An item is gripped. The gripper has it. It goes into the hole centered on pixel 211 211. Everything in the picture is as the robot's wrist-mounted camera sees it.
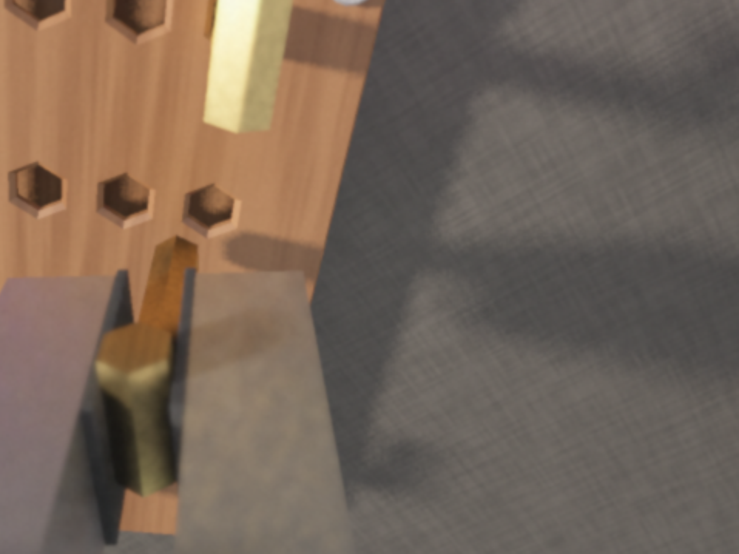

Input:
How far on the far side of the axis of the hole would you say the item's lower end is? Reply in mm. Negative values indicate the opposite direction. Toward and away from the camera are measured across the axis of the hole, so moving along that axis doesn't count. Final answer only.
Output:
+5.2

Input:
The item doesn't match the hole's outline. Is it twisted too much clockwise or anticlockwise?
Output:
anticlockwise

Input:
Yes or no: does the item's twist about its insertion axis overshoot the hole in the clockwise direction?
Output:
No

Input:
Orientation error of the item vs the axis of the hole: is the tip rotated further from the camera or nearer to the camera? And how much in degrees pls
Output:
0 degrees

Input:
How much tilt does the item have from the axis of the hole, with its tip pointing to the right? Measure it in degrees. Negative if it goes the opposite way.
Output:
+1

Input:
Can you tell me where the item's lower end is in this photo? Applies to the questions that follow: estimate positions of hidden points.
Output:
(177, 254)

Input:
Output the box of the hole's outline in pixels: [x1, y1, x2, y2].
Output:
[187, 189, 234, 232]

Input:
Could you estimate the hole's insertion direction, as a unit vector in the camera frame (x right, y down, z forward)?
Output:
[-0.02, -0.46, 0.89]

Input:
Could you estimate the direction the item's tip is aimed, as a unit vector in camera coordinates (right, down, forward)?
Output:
[0.01, -0.45, 0.89]

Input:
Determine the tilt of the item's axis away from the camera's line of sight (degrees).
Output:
33

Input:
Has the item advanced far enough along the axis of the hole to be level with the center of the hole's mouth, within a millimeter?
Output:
No

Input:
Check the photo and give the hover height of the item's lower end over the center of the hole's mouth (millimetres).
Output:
5.0

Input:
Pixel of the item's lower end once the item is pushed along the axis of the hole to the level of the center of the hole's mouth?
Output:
(180, 237)

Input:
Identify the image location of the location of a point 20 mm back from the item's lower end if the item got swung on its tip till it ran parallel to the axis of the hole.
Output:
(166, 340)

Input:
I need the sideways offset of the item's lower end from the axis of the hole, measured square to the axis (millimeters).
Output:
7.0
